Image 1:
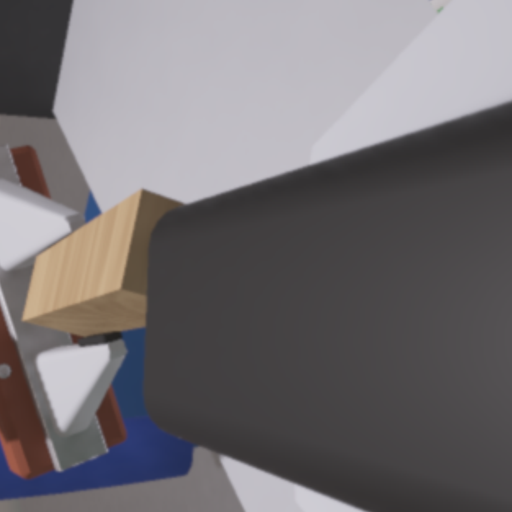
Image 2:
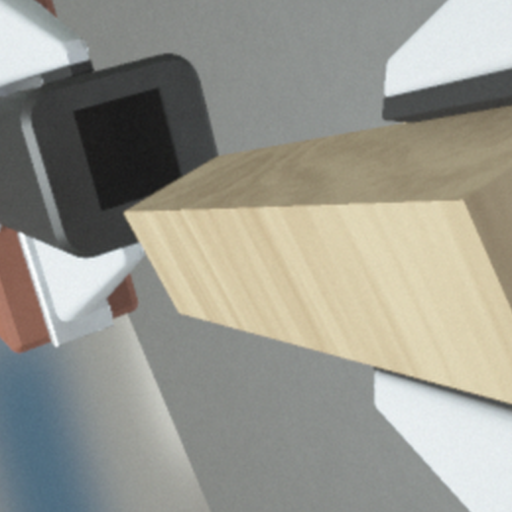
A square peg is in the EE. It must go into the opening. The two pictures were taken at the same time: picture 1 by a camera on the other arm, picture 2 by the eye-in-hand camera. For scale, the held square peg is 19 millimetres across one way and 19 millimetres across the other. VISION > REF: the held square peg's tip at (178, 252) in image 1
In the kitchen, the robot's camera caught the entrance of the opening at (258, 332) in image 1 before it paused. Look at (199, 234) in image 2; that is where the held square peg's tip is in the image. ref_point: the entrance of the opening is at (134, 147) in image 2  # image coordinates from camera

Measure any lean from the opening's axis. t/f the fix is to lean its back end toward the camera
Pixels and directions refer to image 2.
false
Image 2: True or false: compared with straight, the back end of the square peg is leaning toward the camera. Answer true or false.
true
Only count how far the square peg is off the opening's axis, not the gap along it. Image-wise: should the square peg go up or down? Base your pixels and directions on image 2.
Up
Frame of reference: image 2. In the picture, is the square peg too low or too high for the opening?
It's too low in the picture.
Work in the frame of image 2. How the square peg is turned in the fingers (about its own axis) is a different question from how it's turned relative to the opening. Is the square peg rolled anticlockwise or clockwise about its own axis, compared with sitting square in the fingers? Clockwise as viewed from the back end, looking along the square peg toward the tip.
Anticlockwise
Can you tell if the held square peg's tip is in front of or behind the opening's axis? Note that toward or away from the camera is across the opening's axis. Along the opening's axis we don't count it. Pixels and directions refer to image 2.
Behind
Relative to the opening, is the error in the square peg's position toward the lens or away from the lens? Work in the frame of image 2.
Away from the lens
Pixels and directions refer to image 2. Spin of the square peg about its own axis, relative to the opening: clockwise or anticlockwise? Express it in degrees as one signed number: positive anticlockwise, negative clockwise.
12
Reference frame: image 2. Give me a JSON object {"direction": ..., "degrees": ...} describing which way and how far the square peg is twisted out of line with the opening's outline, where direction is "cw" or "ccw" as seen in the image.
{"direction": "ccw", "degrees": 12}
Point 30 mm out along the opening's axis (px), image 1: (178, 328)
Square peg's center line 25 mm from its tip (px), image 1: (130, 270)
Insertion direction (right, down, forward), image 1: [0.40, 0.06, -0.91]
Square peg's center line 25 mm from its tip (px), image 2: (266, 236)
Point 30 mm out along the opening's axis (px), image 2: (196, 148)
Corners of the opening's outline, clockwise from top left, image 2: (72, 111), (166, 85), (192, 182), (101, 211)
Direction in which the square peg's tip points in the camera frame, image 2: [-0.38, -0.06, 0.92]
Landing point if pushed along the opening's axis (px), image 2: (143, 221)
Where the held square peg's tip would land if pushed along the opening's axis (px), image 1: (250, 240)
